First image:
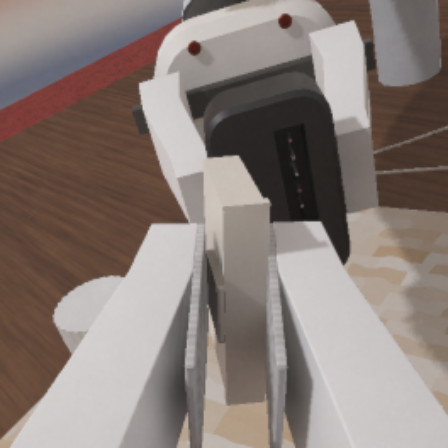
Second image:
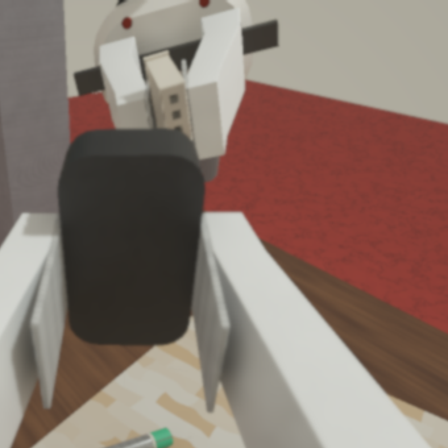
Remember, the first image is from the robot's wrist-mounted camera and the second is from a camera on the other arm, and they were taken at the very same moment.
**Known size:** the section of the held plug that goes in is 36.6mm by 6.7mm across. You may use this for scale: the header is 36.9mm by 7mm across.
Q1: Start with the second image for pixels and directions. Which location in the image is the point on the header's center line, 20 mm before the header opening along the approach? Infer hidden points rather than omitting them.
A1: (113, 195)
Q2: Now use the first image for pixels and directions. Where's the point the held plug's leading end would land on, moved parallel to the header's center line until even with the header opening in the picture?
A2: (217, 187)
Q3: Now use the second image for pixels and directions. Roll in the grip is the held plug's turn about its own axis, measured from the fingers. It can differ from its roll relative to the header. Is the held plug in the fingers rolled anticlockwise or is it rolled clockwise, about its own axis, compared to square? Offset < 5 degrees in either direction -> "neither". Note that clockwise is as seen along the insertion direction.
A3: neither
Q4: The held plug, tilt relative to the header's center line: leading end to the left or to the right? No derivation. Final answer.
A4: right
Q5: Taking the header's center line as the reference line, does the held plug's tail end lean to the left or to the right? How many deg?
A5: left, 7 degrees
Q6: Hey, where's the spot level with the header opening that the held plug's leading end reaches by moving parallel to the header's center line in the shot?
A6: (191, 199)
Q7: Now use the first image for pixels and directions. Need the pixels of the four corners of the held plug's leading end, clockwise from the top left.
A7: (202, 158), (238, 155), (239, 322), (208, 325)
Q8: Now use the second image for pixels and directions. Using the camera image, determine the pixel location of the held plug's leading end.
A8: (181, 151)
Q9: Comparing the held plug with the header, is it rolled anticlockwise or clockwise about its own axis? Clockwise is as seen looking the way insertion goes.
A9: clockwise
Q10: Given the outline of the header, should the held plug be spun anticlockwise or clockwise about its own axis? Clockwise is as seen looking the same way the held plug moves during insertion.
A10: anticlockwise
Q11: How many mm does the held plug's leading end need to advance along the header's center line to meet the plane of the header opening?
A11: 29.7 mm
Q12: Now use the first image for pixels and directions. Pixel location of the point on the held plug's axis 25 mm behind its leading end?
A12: (244, 307)
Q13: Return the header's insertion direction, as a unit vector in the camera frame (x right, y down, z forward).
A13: [0.01, -0.60, 0.80]
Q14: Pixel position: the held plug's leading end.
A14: (222, 246)
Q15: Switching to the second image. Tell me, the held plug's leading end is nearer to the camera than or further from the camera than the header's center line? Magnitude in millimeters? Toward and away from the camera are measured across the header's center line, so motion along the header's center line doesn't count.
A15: nearer, 7.0 mm
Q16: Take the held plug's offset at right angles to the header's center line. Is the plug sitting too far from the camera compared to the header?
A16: No
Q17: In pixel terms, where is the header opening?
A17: (111, 231)
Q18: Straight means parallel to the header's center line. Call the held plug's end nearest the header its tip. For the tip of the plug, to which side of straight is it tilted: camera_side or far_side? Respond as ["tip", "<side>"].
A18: ["tip", "far_side"]
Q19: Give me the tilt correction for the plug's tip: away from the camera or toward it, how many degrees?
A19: Toward the camera, 3°
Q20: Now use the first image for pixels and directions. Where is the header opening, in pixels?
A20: (301, 200)
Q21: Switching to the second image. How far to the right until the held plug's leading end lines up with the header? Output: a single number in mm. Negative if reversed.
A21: -19.6
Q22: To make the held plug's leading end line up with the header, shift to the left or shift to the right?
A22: left
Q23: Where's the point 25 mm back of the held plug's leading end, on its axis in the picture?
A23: (166, 119)
